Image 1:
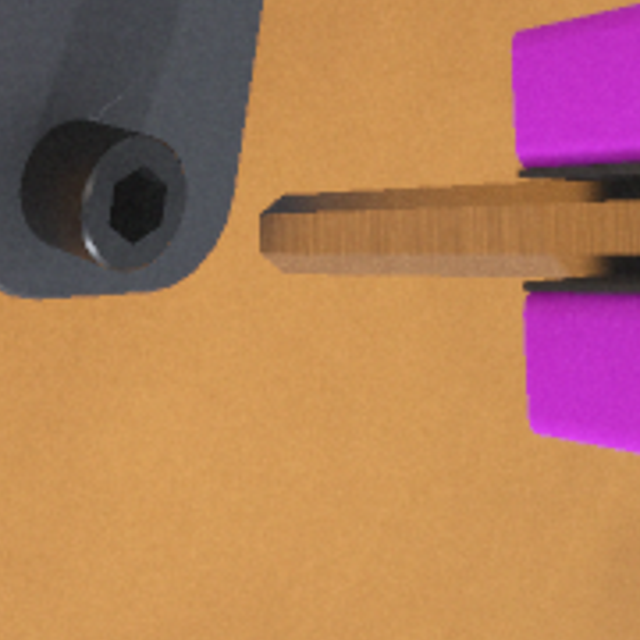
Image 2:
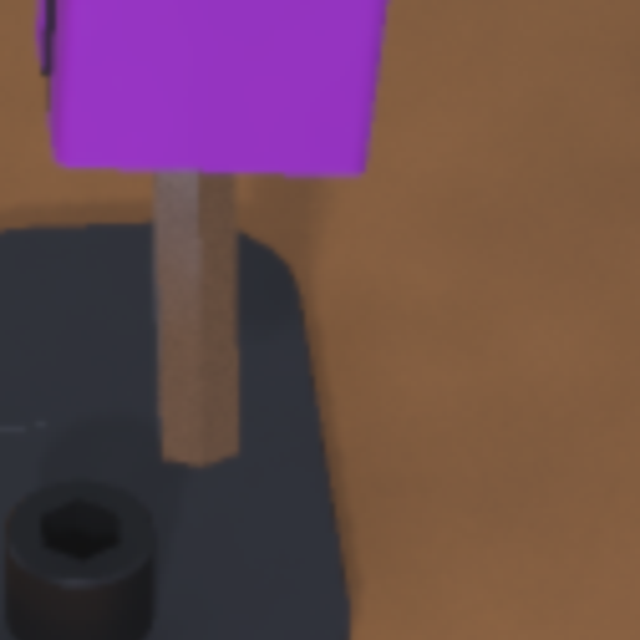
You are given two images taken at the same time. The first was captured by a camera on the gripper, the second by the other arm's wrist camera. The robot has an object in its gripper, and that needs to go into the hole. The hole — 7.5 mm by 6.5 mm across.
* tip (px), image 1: (280, 234)
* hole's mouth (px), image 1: (138, 204)
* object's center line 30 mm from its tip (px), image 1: (599, 228)
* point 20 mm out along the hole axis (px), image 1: (307, 258)
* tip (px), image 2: (198, 450)
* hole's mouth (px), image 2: (80, 529)
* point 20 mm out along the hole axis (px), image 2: (81, 341)
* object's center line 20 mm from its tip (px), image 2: (195, 218)
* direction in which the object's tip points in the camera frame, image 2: [0.04, 0.77, 0.63]
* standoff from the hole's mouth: 9 mm
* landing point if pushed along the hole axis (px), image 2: (194, 531)
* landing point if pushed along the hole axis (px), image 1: (210, 213)

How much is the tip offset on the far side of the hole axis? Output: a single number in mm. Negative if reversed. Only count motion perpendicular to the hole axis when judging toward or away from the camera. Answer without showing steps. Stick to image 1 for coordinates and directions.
9

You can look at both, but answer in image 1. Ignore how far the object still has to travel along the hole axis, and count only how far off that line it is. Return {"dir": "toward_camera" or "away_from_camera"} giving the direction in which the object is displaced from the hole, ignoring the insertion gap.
{"dir": "away_from_camera"}

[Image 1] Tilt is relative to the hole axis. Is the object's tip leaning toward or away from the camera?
It's leaning away from the camera.

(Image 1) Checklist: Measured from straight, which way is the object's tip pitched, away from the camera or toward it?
The tip is pitched 4° away from the camera.
